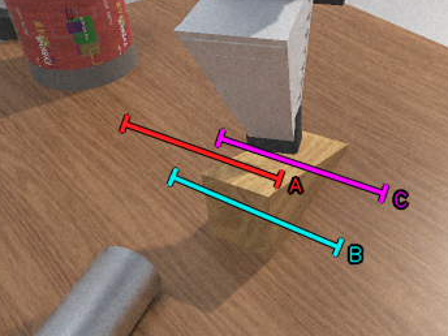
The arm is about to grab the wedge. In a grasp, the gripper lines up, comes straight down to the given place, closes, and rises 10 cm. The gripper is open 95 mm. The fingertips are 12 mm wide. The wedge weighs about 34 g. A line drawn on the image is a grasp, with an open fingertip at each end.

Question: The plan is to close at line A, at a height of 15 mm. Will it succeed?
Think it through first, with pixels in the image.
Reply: Open fingertips: [124, 123] and [279, 179]
Way in: a finger hits the wedge at [284, 172].
Answer: No
